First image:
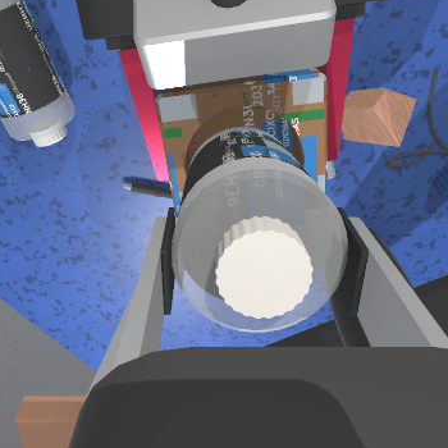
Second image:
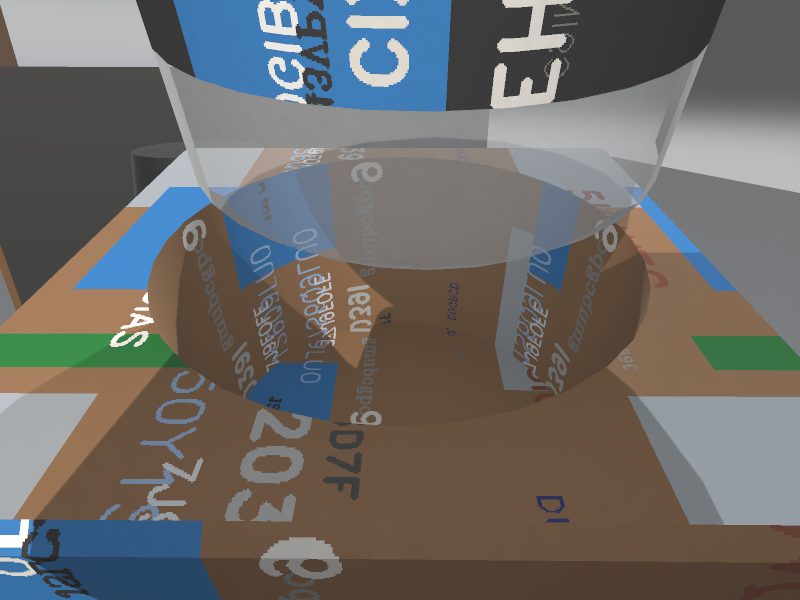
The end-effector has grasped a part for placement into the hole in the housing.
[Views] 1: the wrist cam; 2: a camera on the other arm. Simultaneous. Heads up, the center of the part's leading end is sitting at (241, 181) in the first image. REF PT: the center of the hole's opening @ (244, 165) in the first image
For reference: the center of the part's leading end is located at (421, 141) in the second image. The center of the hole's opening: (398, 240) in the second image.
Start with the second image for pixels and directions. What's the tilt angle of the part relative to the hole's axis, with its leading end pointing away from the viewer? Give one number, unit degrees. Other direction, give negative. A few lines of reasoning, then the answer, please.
Leading end at (421, 141)
10 mm back along its center line: (423, 52)
If it were straight, that would be at (423, 49)
The difference has a component of 2.2 px toward the viewer
At about 1.72 px/mm, that's 2.2 / 1.72 = 1.3 mm
Its rear end leans asin(1.3 / 10) = 7° that way, so its leading end points away from the viewer
So: 7

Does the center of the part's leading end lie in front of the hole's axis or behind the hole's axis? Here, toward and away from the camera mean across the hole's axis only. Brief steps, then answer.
The second image: leading end at (421, 141), hole at (398, 240)
The first image: leading end at (241, 181), hole at (244, 165)
Let g be the gap along the axis, d the offset away from the second image's camera, and s the offset to the right in the second image
s ≈ 2.8 mm
In the second image it looks 11.8 mm out along the axis: 0.87 g + 0.49 d - 0.01 s = 11.8
In the first image it looks 6.7 mm out along the axis: 0.33 g + 0.94 d - 0.1 s = 6.7
Solving: g = 11.7 mm, d = 3.3 mm
So: behind

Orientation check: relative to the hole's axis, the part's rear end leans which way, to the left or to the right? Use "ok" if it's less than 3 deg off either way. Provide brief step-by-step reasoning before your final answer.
Leading end at (421, 141)
10 mm back along its center line: (423, 52)
If it were straight, that would be at (423, 49)
The difference has a component of 0.6 px to the left
At about 9.32 px/mm, that's 0.6 / 9.32 = 0.1 mm
Its rear end leans asin(0.1 / 10) = 1° that way, so its leading end points to the right
So: ok

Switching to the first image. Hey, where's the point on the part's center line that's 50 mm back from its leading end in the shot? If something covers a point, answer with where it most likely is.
(248, 211)

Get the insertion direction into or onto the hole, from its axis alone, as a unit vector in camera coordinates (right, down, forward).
[0.00, -0.47, 0.88]

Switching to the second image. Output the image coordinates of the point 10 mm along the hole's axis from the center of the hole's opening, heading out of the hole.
(398, 165)

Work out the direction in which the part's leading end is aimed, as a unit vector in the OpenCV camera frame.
[0.01, 0.72, 0.69]

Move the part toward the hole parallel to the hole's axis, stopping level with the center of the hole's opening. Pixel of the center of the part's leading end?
(419, 228)

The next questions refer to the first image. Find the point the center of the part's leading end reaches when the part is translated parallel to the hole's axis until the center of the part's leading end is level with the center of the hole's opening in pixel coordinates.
(239, 172)

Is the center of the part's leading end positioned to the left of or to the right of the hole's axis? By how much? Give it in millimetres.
left, 3.1 mm

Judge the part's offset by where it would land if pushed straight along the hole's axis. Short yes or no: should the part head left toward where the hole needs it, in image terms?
No
